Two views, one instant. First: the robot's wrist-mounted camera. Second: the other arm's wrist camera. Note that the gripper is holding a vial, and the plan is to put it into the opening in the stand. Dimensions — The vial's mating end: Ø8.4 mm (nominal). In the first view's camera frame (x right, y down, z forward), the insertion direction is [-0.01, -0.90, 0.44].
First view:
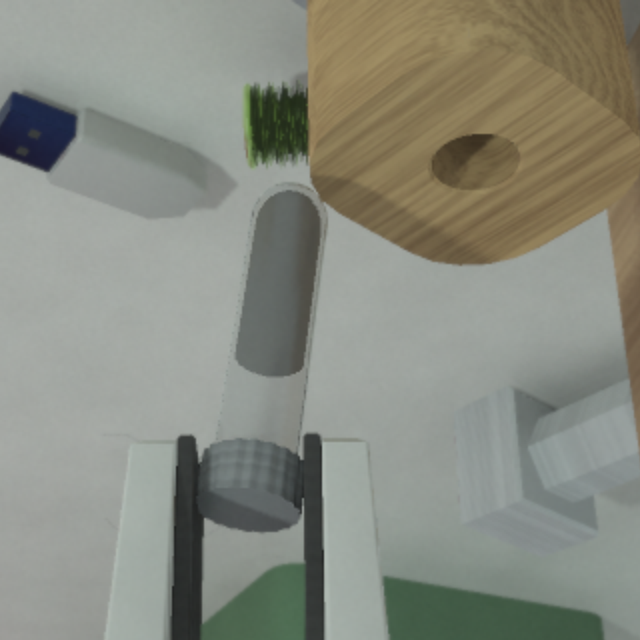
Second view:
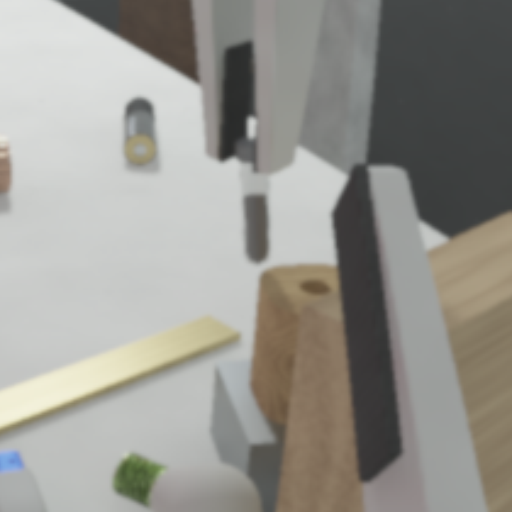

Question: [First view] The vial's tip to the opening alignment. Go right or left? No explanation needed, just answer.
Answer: right
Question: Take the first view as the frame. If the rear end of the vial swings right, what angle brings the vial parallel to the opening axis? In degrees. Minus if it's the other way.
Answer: 7
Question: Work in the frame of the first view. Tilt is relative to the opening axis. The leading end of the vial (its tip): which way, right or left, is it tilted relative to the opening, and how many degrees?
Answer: Right, 7°
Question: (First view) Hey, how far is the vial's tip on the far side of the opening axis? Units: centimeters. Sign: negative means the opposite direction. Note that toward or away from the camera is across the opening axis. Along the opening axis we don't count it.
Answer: 0.0
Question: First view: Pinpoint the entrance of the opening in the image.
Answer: (476, 165)
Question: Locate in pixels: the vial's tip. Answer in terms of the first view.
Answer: (293, 191)
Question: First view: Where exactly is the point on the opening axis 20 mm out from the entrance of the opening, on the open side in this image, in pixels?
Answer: (489, 321)
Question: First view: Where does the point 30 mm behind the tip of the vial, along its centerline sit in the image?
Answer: (258, 432)
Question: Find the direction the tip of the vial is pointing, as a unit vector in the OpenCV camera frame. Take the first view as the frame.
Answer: [0.11, -0.90, 0.43]
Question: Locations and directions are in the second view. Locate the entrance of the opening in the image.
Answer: (316, 287)
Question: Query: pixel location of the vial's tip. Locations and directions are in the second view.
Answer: (257, 264)
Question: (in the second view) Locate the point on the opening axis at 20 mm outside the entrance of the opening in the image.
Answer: (322, 225)
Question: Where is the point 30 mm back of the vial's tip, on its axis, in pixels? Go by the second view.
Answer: (254, 170)
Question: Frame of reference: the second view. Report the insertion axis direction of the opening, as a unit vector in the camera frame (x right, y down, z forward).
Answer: [0.00, 0.92, 0.39]
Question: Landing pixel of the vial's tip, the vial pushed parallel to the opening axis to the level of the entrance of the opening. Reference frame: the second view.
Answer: (257, 269)
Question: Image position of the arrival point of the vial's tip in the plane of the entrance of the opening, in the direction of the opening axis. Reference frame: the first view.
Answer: (293, 178)
